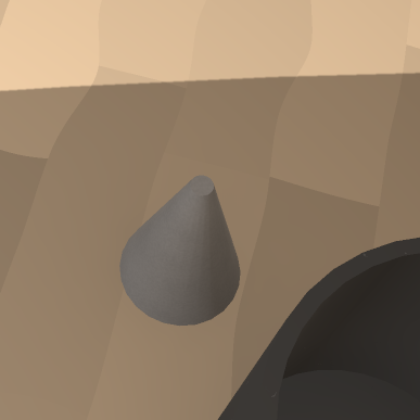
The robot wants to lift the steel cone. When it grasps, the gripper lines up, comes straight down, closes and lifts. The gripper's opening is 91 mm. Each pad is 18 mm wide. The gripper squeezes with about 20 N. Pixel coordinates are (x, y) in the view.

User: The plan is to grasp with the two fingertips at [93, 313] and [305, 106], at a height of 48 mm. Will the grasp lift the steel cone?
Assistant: Yes
